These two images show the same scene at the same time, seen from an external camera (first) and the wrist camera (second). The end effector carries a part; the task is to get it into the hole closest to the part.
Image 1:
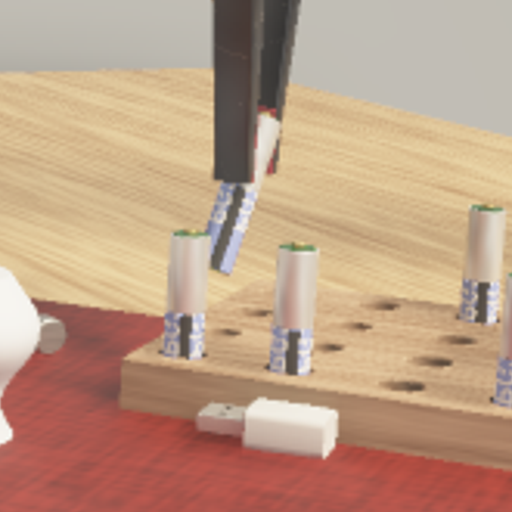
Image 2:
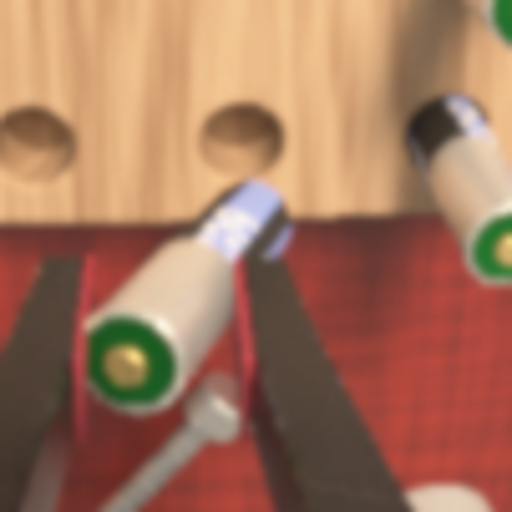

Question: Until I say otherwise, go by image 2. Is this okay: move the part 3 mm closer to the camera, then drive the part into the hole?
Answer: Not yet. Swing the part's tail end 17° right and 13° farther from the camera, pivoting on its tip. Then make that move, and push it straight in.
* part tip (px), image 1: (212, 269)
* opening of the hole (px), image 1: (218, 331)
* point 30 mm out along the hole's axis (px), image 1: (225, 223)
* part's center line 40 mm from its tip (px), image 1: (259, 131)
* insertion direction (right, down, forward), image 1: [-0.04, 0.97, 0.22]
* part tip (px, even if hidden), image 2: (250, 220)
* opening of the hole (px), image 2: (242, 144)
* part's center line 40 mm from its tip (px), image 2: (143, 346)
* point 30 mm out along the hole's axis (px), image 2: (258, 251)
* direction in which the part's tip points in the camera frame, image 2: [0.32, -0.10, 0.94]
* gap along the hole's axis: 17 mm
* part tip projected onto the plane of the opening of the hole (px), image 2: (242, 163)
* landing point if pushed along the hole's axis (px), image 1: (208, 329)
